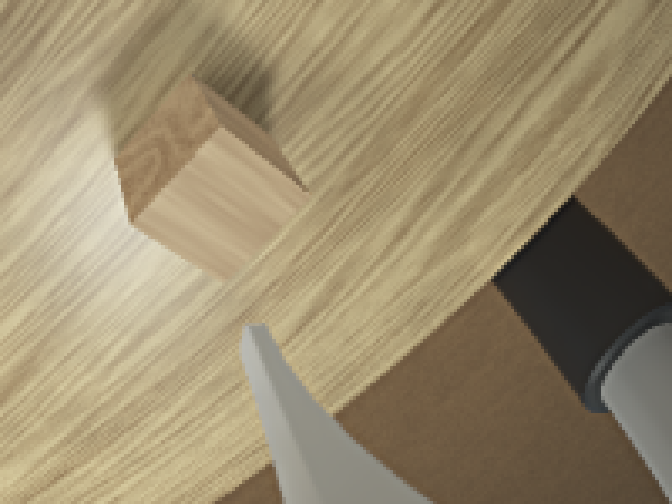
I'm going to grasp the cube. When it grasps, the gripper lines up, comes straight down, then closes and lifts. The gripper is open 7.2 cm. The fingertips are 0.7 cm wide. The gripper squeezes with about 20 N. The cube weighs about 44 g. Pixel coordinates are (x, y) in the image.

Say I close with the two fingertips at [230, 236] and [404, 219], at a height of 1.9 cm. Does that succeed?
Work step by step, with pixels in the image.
Way in: a finger hits the cube at [239, 268].
Answer: No
